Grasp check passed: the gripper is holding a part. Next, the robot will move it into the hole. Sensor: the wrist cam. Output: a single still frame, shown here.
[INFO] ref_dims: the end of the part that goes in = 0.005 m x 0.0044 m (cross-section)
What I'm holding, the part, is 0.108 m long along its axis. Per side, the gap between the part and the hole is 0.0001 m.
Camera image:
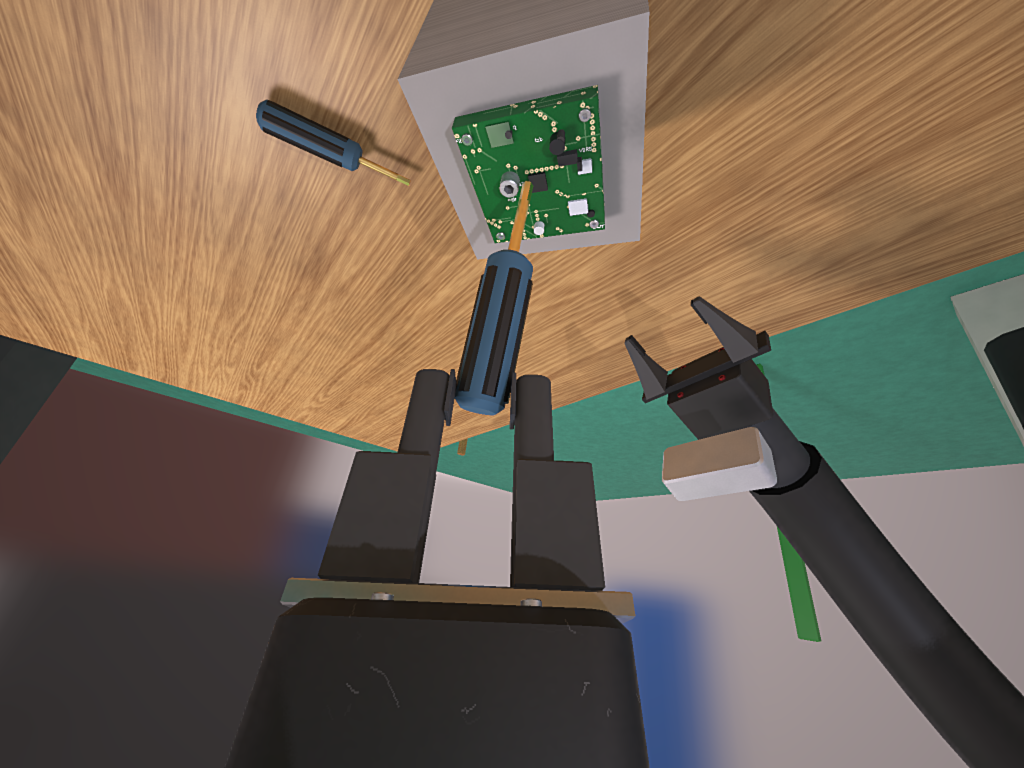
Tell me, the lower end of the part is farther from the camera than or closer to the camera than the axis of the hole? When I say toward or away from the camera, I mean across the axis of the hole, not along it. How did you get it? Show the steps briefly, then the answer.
Leading end at (528, 184), hole at (508, 189)
Gap along the axis ≈ 4.2 mm
Pushed straight in, it lands at (528, 178)
Its miss has a component of 14.5 px closer to the camera
Scale that way ≈ 1.92 px/mm
Offset = 14.5 / 1.92 = 7.6 mm
Final answer: Closer
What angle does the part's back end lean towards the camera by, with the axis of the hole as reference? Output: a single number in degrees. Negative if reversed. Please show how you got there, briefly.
If it were straight, the part would be seen about 36° from end-on
It's seen about 49° from end-on
Its back end leans 49 - 36 = 13° farther from the camera, so its leading end points closer to the camera
Final answer: -13
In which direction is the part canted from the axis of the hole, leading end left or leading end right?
Right
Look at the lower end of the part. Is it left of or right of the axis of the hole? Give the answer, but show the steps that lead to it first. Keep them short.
Leading end at (528, 184), hole at (508, 189)
Gap along the axis ≈ 4.2 mm
Pushed straight in, it lands at (528, 178)
Its miss has a component of 18.2 px right
Scale that way ≈ 2.11 px/mm
Offset = 18.2 / 2.11 = 8.6 mm
Final answer: Right
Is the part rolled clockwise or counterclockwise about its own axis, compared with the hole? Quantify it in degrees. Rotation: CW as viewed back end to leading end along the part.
Clockwise, 17 deg
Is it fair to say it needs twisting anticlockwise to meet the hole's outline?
Yes
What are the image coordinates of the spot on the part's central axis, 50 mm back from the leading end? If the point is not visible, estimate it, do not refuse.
(506, 280)
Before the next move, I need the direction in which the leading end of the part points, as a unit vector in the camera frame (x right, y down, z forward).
[0.19, -0.95, 0.24]
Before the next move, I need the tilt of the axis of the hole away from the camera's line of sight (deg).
37 deg
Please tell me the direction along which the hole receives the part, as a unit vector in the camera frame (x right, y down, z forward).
[0.11, -0.89, 0.45]
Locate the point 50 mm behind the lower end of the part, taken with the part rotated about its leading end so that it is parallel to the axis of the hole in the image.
(517, 265)
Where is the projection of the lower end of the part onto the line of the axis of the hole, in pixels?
(507, 195)
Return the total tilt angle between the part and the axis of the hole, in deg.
14 deg
